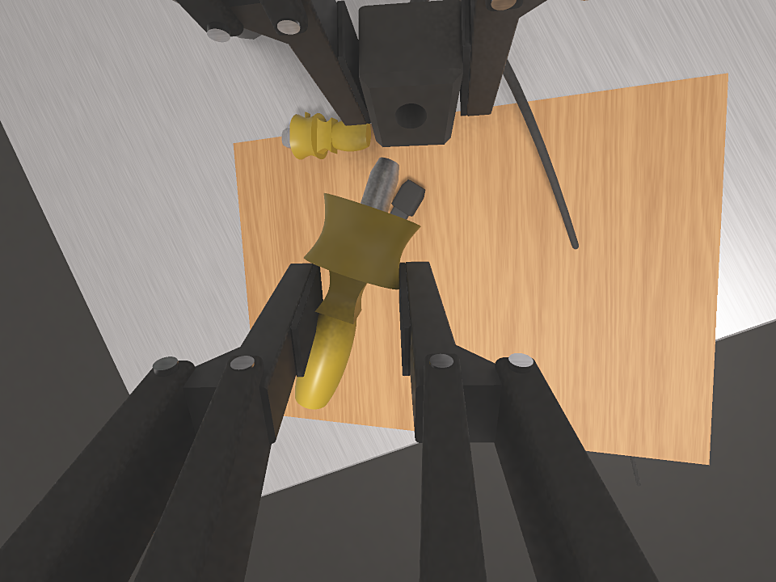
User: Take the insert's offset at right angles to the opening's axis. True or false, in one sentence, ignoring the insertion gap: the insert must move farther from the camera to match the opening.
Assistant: False, it must not move farther from the camera.
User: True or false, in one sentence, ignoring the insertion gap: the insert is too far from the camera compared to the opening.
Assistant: True, it is too far from the camera.
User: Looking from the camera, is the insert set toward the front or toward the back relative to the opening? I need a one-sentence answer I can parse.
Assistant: It is set toward the back.
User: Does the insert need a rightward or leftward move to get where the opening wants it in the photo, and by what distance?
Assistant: Rightward, 7 mm
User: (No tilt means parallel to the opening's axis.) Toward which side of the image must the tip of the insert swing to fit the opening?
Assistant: Left
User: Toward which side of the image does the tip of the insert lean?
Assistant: Right
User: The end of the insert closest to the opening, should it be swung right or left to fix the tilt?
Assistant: It should be swung left.
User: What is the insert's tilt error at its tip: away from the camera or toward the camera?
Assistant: The tip is off by 8° toward the camera.
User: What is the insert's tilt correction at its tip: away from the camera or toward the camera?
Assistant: The tip needs 8° away from the camera.
